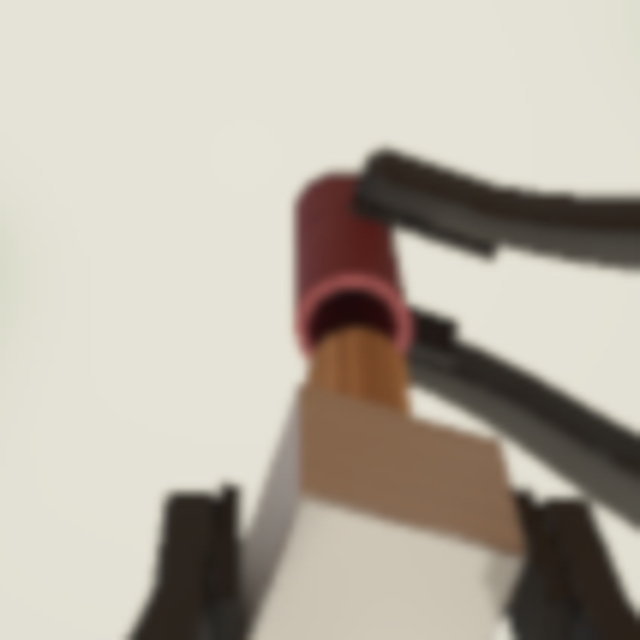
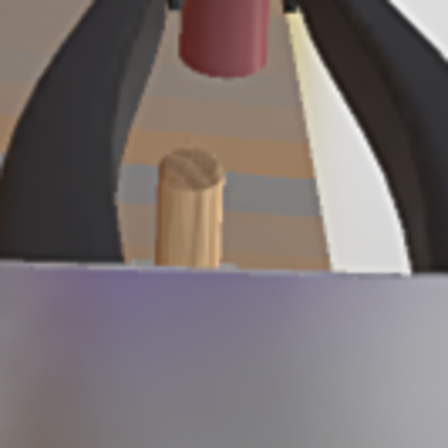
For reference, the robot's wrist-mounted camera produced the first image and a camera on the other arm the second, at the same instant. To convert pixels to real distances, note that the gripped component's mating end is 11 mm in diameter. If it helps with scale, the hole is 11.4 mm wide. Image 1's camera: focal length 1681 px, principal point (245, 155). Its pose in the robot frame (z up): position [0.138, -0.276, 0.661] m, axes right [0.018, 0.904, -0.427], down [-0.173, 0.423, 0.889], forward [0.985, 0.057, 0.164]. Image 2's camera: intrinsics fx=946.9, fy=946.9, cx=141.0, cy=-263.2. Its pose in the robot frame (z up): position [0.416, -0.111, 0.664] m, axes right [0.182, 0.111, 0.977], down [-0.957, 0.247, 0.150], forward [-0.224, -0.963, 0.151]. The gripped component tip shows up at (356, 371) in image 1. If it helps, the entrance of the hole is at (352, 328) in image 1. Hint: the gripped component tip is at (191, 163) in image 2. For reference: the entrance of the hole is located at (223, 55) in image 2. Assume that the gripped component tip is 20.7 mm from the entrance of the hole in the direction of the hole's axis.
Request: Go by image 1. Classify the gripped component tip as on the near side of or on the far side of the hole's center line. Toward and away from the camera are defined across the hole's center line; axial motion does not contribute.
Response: Near side

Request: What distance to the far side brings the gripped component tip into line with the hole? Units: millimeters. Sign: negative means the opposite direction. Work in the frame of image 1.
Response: 5.1

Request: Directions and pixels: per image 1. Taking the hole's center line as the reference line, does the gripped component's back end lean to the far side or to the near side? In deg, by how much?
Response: 1° to the near side

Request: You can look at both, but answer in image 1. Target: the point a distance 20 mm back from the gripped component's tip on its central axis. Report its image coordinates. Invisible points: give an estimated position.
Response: (364, 464)

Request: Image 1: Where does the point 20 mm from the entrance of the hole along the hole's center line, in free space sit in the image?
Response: (360, 409)

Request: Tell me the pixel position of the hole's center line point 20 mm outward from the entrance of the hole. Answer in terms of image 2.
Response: (219, 168)

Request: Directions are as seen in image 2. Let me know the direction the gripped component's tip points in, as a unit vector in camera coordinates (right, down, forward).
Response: [0.03, -0.98, -0.18]

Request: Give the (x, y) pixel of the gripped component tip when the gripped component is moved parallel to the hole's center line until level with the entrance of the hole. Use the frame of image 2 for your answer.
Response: (193, 48)

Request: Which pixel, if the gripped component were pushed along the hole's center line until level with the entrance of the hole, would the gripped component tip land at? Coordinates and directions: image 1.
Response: (348, 290)

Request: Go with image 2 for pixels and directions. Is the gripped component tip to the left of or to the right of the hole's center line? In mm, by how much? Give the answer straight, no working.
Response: 4.8 mm left

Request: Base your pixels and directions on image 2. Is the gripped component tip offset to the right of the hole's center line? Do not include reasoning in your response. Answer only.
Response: No
